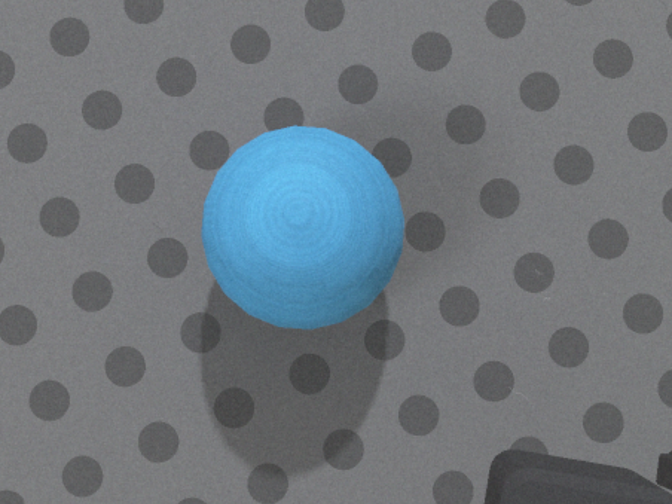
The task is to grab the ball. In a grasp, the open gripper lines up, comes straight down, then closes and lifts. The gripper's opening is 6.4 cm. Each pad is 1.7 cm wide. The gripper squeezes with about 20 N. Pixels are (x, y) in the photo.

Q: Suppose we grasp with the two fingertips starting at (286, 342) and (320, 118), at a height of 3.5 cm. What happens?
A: It's held firmly, and lifts cleanly.
